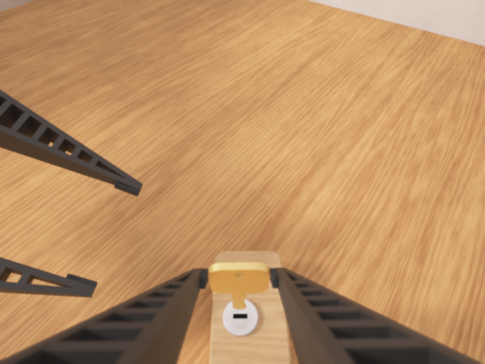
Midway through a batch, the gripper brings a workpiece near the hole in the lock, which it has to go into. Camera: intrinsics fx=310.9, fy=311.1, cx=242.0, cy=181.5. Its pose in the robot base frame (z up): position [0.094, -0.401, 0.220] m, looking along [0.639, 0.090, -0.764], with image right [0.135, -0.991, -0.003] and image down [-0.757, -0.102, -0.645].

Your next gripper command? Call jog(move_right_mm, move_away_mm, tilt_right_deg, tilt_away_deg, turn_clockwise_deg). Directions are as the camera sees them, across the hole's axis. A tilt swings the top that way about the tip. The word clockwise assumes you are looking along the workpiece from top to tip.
jog(-0.1, 0.3, 0, 0, 0)
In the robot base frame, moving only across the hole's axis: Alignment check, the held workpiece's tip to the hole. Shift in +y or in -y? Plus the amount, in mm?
+y, 0.1 mm
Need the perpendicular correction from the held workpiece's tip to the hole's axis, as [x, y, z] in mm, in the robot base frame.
[0.3, 0.1, 0.0]
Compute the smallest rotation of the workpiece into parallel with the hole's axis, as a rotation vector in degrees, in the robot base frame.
[0, 0, 0]
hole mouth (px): (240, 316)
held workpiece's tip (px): (240, 307)
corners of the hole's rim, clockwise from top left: (232, 313), (247, 313), (247, 318), (232, 318)
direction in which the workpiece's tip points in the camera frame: [0.01, 0.64, 0.76]
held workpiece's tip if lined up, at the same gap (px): (240, 307)
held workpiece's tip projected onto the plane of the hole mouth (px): (240, 316)
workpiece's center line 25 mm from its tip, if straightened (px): (239, 290)
